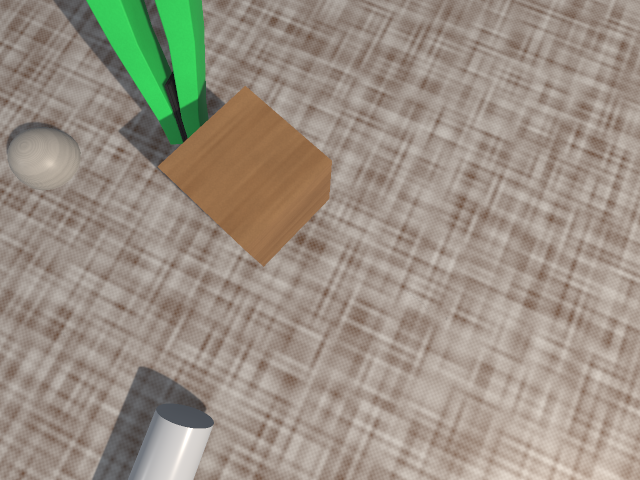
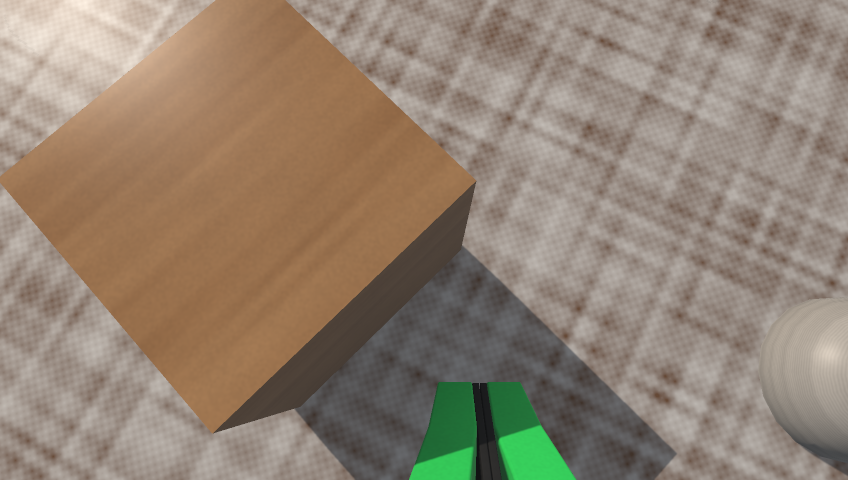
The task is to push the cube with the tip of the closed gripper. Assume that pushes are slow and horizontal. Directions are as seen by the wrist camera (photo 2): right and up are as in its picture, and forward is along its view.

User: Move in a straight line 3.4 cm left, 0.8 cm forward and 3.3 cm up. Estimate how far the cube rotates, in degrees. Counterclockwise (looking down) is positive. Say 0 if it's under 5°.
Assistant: 0

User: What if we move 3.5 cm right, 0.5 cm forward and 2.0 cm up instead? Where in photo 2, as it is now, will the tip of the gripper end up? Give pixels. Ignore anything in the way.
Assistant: [622, 336]
